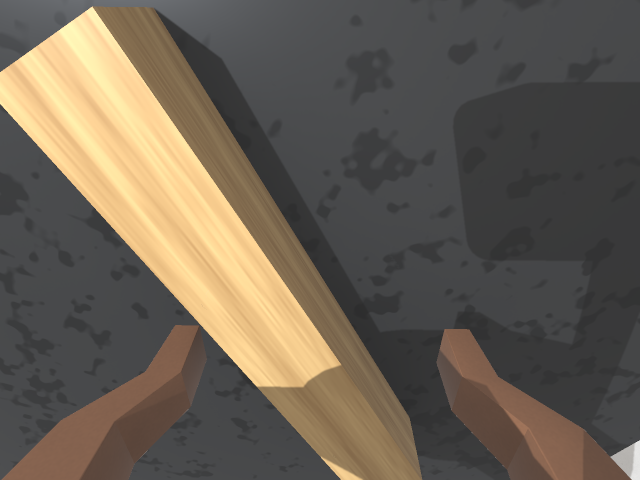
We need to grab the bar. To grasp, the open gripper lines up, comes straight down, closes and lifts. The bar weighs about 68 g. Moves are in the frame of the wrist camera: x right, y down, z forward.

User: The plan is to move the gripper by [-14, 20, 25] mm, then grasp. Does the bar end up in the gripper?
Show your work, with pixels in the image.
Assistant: Open fingertips: [185, 380] and [379, 382]
Their height above the table: 7 mm
Way in: a finger hits the bar at [387, 429].
Answer: No
